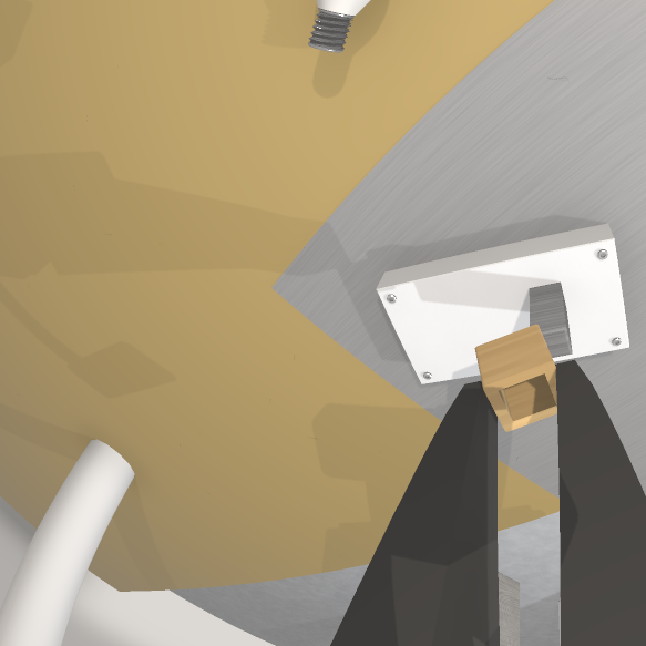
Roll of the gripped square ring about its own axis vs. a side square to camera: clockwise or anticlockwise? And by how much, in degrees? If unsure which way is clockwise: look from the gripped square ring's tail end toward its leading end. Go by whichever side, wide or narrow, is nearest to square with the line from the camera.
4.0° anticlockwise

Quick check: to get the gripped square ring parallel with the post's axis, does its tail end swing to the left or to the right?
left

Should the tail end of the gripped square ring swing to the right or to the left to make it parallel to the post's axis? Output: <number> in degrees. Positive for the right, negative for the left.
-12.0

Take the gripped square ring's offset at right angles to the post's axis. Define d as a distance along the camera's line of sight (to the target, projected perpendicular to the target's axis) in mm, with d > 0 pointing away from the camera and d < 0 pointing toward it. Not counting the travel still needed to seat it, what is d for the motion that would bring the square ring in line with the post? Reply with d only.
4

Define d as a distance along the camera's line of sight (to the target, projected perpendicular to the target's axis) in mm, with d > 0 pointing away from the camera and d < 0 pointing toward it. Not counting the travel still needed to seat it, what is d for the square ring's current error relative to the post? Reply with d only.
-4

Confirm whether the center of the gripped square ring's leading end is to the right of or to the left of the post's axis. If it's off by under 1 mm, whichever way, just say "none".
left

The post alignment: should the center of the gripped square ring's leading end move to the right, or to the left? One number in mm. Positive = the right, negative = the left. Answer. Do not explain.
12

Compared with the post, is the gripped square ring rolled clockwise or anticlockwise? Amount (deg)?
3.4° anticlockwise

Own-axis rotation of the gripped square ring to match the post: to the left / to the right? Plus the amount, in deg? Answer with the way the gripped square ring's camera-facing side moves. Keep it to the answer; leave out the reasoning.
3.4° right

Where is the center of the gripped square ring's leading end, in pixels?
(515, 359)

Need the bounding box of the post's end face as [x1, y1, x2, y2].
[532, 330, 570, 360]

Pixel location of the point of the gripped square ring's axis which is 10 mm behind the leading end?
(521, 378)

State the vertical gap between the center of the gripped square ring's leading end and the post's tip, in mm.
11

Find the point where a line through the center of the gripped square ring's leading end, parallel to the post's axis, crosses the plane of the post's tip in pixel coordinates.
(516, 338)

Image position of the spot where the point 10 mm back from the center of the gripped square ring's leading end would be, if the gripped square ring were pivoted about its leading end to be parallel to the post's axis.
(515, 379)
